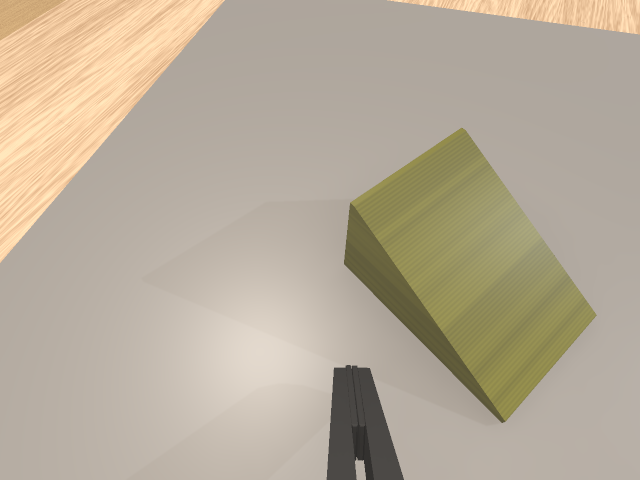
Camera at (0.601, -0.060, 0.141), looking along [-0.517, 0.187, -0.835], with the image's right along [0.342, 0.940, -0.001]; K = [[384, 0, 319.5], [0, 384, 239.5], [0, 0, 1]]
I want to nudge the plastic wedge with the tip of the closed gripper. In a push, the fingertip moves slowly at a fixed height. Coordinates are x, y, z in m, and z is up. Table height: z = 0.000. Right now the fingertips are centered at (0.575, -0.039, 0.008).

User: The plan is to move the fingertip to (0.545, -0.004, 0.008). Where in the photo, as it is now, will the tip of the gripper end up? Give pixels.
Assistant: (404, 274)

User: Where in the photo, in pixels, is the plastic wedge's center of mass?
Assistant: (450, 253)

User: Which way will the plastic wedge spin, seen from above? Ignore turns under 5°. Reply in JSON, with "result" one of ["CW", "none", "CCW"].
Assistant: {"result": "CW"}
